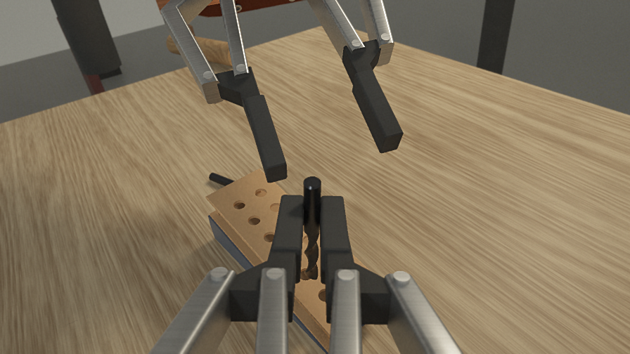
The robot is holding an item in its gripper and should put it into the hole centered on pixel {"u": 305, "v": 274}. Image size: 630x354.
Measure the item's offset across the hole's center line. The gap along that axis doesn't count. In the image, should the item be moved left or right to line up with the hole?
Left
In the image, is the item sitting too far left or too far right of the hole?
Right
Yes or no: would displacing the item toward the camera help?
No
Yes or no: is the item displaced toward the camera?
Yes
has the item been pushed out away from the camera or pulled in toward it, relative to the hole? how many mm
pulled in toward the camera, 8.1 mm
